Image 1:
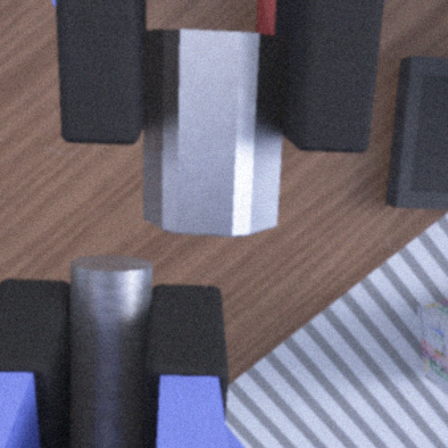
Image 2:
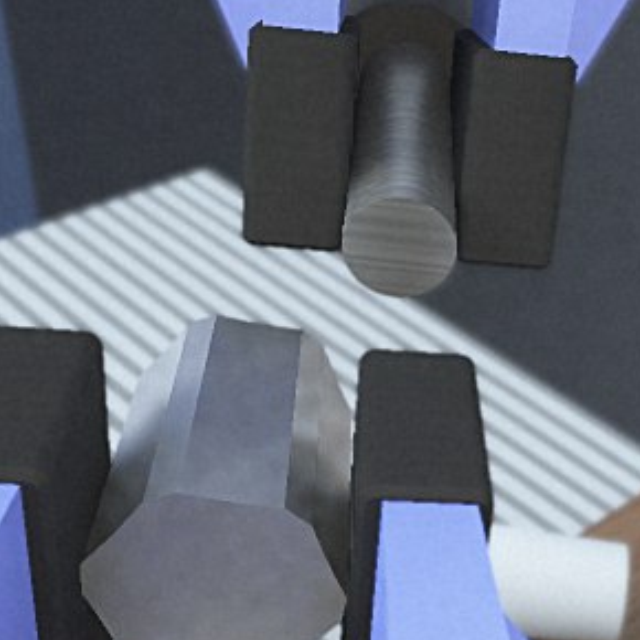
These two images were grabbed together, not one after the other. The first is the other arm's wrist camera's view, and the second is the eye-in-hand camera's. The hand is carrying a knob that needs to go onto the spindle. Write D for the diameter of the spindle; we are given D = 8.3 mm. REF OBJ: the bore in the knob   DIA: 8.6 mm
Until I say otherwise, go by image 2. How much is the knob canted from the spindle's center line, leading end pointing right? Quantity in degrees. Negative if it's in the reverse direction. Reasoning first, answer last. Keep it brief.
Leading end at x=245, y=403
20 mm back along its center line: x=216, y=582
If it were straight, that would be at x=208, y=598
The difference has a component of 7.1 px right
At about 16.44 px/mm, that's 7.1 / 16.44 = 0.4 mm
Its back end leans asin(0.4 / 20) = 1° that way, so its leading end points left
So: -1

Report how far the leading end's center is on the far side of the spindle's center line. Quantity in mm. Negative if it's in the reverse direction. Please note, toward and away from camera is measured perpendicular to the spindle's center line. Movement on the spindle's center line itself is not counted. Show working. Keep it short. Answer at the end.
Image 2: leading end at x=245, y=403, spindle at x=399, y=249
Image 1: leading end at x=210, y=222, spindle at x=111, y=263
Let g be the gap along the axis, d the offset away from image 2's camera, and s the offset to the right in image 2
s ≈ -9.8 mm
In image 2 it looks 12.0 mm out along the axis: 0.5 g + 0.86 d + 0.1 s = 12.0
In image 1 it looks 5.2 mm out along the axis: 0.98 g + 0.2 d + 0.03 s = 5.2
Solving: g = 2.9 mm, d = 13.4 mm
So: 13.4

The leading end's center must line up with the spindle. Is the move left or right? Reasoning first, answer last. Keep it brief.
Leading end at x=245, y=403, spindle at x=399, y=249
Gap along the axis ≈ 2.9 mm
Pushed straight on, it lands at x=250, y=380
Its miss has a component of 132.4 px left
Scale that way ≈ 13.52 px/mm
Offset = 132.4 / 13.52 = 9.8 mm
So: right

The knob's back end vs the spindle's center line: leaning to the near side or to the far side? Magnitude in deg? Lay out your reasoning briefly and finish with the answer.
Leading end at x=245, y=403
20 mm back along its center line: x=216, y=582
If it were straight, that would be at x=208, y=598
The difference has a component of 16.3 px to the near side
At about 11.08 px/mm, that's 16.3 / 11.08 = 1.5 mm
Its back end leans asin(1.5 / 20) = 4° that way, so its leading end points to the far side
So: near side, 4°
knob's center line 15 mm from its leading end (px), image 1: x=214, y=91
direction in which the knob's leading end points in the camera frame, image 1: [-0.05, 0.94, 0.34]
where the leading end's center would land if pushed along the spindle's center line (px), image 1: x=209, y=246

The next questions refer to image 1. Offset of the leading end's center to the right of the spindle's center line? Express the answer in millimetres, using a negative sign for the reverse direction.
10.6
